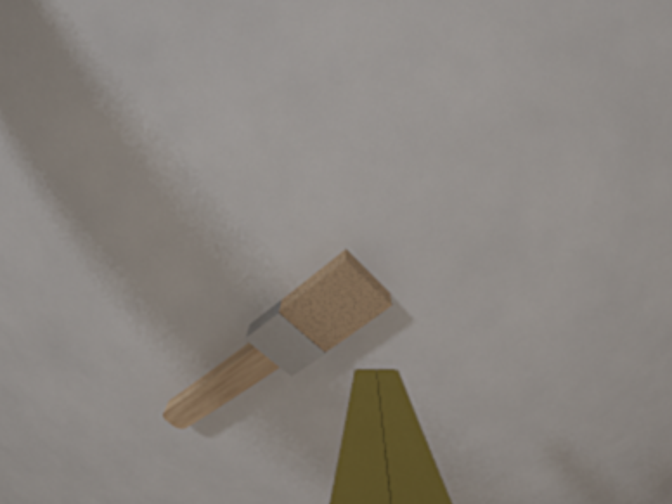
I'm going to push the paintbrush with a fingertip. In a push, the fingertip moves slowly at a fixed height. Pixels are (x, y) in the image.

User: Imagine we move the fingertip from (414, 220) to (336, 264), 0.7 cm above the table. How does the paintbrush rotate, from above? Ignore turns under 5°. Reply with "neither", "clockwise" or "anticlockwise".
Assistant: neither
